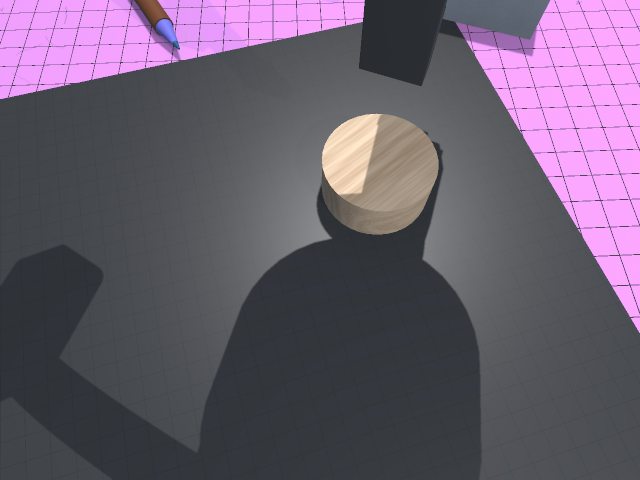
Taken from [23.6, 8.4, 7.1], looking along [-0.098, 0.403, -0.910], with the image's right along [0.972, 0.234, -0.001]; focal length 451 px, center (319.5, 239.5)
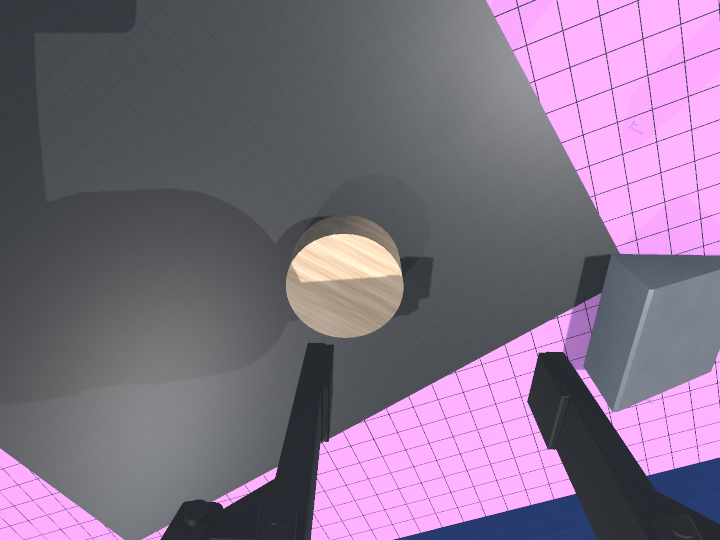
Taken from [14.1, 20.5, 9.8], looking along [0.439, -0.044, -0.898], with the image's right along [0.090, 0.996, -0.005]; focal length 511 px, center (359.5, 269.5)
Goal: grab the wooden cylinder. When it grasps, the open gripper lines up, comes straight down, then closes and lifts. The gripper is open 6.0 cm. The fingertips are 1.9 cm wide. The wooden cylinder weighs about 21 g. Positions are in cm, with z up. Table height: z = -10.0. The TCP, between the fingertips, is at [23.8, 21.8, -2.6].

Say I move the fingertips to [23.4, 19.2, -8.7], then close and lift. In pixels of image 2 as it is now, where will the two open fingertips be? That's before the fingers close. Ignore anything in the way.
[276, 274] and [423, 279]

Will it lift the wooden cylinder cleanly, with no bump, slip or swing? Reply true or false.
true

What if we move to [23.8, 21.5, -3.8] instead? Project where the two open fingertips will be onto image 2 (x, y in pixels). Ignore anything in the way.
[326, 348] and [513, 355]

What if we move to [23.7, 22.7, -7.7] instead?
[362, 285] and [516, 291]
